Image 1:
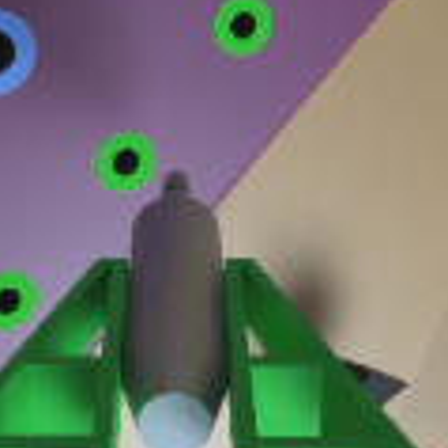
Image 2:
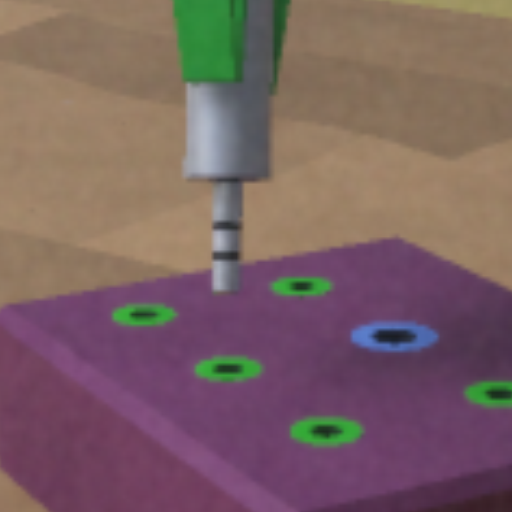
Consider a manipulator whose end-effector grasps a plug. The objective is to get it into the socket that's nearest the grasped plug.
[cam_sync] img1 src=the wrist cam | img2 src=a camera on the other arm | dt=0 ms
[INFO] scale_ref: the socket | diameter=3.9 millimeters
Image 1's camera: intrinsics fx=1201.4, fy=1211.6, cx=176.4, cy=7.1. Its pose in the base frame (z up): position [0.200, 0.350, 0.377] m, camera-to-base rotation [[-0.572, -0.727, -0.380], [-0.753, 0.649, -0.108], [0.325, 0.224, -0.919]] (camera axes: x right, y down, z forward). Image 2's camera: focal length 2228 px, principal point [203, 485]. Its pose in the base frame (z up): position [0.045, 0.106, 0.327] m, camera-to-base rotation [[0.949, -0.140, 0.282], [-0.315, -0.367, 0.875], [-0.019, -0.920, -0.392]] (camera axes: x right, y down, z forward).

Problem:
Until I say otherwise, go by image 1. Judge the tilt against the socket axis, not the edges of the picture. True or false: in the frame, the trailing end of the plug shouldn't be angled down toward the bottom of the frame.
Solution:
True
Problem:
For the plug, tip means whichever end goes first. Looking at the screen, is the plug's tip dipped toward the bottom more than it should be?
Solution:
No
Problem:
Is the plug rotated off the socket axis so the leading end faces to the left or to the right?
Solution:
right
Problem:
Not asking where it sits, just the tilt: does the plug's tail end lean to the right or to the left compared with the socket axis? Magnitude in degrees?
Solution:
19° left
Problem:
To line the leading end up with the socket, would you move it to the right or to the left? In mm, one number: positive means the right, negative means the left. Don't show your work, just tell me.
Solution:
-3.4
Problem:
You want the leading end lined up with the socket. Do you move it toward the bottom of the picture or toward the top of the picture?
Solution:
down
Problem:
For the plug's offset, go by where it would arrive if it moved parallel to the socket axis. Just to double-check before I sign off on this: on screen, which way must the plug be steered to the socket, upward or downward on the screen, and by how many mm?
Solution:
Downward, 1.0 mm
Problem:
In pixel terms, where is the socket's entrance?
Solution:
[125, 162]
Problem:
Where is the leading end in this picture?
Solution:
[176, 180]
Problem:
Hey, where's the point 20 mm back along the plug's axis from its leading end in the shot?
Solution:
[175, 262]
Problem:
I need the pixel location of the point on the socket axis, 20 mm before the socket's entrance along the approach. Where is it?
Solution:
[174, 220]
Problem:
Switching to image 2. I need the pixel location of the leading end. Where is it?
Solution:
[226, 295]
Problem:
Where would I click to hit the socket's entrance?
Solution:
[228, 369]
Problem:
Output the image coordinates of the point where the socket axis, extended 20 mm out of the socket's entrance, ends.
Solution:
[226, 212]
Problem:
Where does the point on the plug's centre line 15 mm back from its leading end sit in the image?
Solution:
[228, 170]
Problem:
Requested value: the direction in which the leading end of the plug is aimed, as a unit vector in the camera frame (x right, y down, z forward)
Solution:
[-0.01, 1.00, 0.06]
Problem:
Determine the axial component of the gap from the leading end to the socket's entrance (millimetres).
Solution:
10.7
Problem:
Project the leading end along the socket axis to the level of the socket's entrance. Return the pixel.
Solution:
[227, 379]
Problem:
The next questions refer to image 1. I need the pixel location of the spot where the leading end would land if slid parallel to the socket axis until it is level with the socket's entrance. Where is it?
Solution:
[150, 152]
